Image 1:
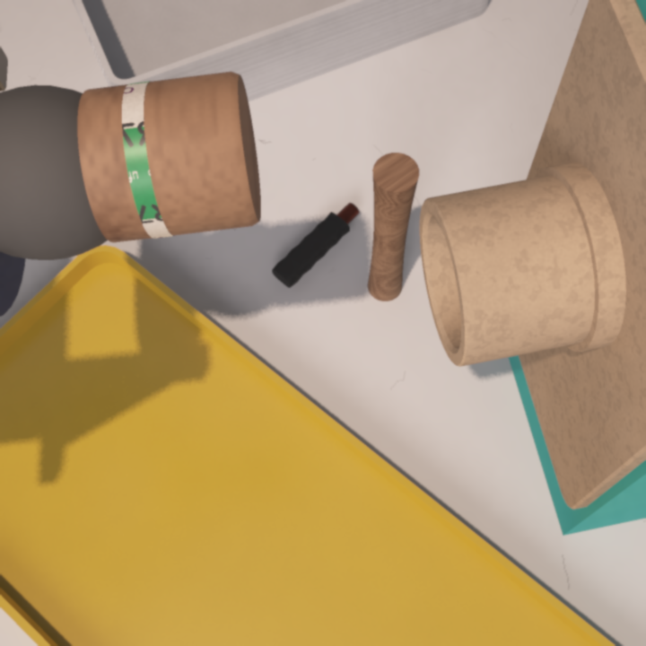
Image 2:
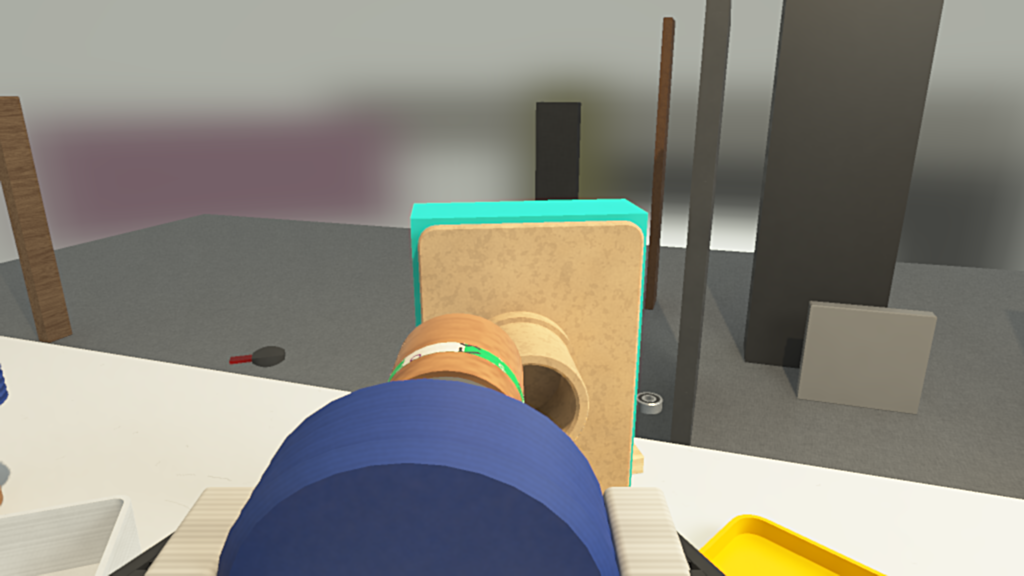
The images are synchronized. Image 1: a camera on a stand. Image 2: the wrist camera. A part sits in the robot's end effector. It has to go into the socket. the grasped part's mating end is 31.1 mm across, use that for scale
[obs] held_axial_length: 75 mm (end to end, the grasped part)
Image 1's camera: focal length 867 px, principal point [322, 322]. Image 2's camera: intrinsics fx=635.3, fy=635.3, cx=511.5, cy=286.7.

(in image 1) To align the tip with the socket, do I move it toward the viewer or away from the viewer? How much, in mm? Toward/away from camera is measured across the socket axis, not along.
Away, 18 mm
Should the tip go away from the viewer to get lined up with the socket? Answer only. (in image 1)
Yes
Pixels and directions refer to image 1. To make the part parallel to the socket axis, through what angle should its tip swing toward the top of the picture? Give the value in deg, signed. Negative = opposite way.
4
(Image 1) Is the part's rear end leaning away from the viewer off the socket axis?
Yes
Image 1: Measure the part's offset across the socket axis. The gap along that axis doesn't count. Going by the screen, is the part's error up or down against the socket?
The error is up on the screen.
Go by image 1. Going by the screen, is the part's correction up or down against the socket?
The correction is down on the screen.
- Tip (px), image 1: [250, 149]
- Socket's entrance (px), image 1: [440, 283]
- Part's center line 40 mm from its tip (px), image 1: [57, 172]
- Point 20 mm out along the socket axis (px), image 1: [355, 299]
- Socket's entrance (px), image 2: [529, 410]
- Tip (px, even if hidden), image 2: [460, 368]
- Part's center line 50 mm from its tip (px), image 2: [438, 502]
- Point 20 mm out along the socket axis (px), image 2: [538, 443]
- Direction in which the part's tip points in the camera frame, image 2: [0.00, -0.35, 0.94]
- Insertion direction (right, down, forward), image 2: [-0.10, -0.30, 0.95]
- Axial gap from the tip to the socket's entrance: 38 mm
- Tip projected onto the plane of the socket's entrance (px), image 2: [456, 316]
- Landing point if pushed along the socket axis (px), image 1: [429, 116]
